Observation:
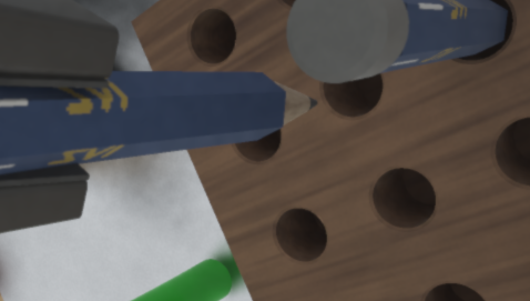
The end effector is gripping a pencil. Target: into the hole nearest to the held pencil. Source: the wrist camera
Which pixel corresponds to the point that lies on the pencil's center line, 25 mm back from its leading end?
(230, 108)

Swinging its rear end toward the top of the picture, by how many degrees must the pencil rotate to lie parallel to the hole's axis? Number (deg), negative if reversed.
-5

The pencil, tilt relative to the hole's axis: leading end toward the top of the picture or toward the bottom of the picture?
Down

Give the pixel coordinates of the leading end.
(315, 102)

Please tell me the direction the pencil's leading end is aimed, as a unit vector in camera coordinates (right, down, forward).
[0.66, -0.12, 0.74]

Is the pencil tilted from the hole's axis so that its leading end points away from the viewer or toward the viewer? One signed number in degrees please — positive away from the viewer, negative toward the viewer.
-4

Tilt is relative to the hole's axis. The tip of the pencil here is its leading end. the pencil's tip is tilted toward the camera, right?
yes

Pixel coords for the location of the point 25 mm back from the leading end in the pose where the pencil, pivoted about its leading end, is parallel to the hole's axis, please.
(244, 120)

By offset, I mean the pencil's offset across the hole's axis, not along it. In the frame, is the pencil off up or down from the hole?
down

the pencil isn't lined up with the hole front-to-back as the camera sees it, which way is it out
forward, toward the camera

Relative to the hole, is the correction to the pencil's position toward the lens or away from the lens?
Away from the lens

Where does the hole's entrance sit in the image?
(351, 86)

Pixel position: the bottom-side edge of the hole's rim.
(357, 116)

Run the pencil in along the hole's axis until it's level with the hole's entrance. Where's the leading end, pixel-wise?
(360, 91)
